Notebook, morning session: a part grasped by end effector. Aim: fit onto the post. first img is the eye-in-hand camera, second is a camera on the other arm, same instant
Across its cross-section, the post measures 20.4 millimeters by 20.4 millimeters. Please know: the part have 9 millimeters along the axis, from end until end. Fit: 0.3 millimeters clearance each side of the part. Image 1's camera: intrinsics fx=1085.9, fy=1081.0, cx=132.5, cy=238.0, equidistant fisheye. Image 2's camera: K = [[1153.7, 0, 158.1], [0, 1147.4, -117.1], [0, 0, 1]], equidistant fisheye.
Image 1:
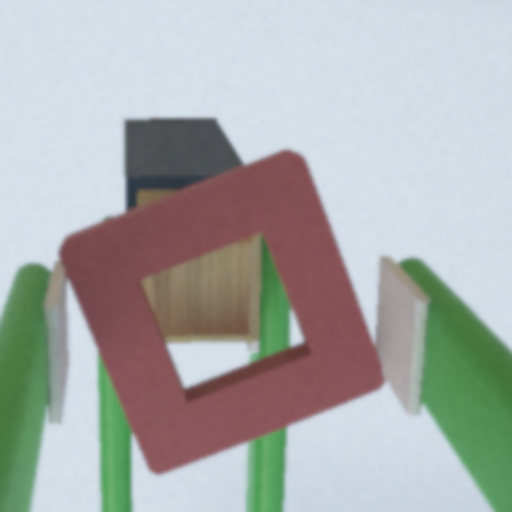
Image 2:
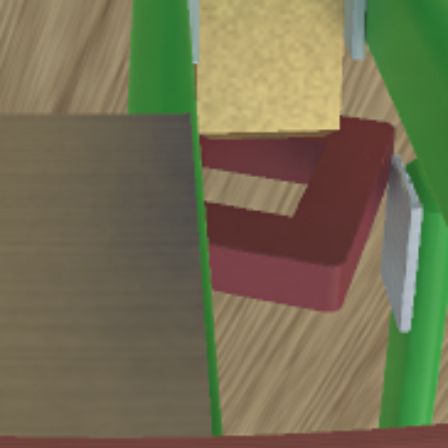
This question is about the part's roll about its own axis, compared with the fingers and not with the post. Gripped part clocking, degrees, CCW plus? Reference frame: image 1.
+21.2°
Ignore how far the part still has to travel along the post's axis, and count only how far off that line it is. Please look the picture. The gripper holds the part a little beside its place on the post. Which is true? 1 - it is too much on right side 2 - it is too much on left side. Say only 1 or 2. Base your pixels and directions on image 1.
1
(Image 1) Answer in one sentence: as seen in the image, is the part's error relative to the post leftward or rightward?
Its error is rightward.
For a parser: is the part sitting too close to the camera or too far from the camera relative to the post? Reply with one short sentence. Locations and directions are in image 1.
It is too far from the camera.
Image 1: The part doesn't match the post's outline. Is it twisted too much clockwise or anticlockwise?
anticlockwise
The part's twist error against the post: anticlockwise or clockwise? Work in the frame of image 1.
The twist error is anticlockwise.
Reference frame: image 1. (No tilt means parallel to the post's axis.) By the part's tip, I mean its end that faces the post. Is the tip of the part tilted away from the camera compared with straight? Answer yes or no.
yes
